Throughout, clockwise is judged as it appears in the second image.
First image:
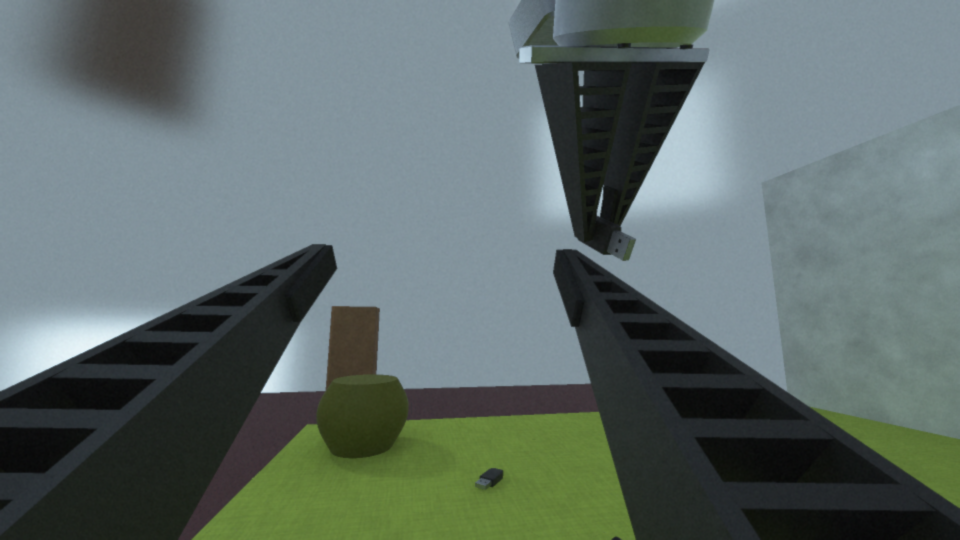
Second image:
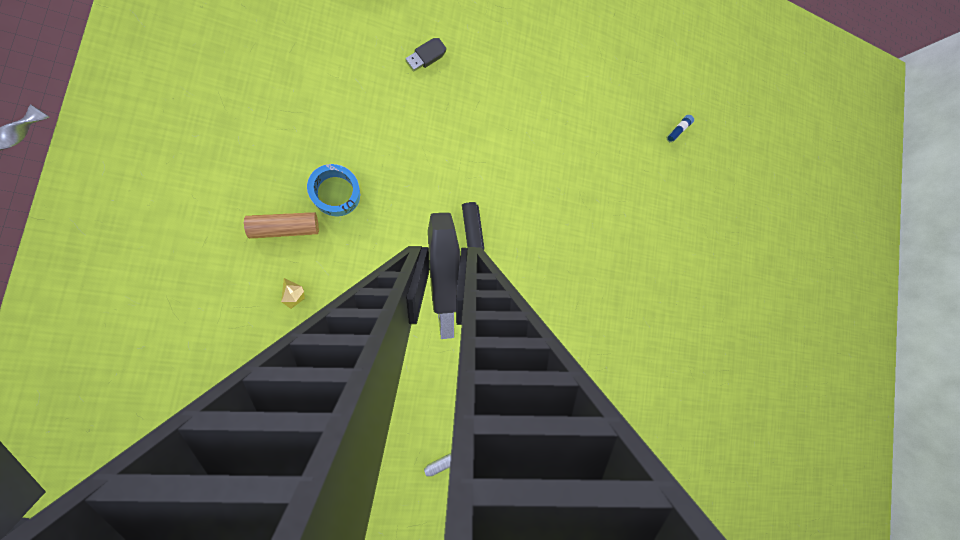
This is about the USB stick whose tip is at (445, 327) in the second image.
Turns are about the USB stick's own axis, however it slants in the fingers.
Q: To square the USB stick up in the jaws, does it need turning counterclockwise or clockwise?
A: clockwise
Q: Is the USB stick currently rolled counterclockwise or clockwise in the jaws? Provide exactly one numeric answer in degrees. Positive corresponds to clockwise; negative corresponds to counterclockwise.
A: -10
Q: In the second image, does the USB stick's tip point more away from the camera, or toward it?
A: away
